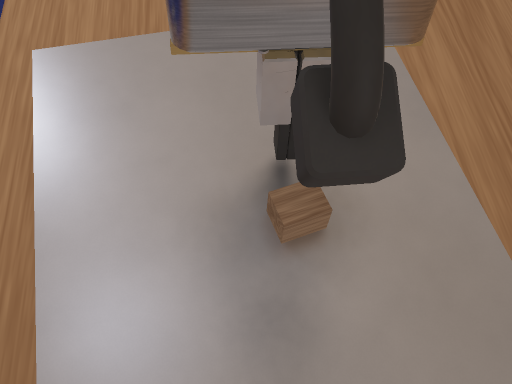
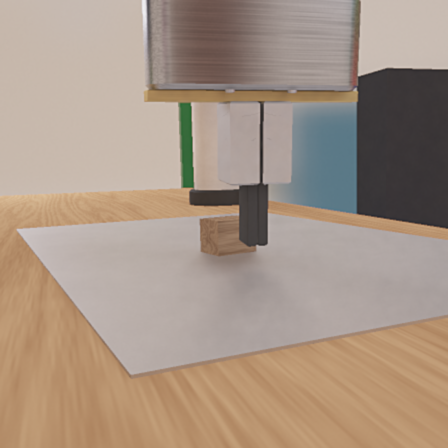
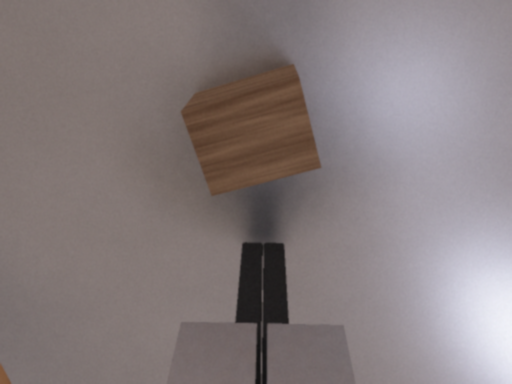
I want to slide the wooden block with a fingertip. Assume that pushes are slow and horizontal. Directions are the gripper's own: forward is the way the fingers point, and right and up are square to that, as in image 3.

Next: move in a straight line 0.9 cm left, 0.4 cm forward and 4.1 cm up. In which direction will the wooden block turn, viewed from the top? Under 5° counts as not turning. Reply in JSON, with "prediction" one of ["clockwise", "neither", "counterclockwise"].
{"prediction": "clockwise"}

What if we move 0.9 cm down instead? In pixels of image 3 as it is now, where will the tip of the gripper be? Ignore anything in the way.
(262, 285)

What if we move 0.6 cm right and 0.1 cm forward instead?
(283, 260)

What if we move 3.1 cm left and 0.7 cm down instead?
(161, 277)
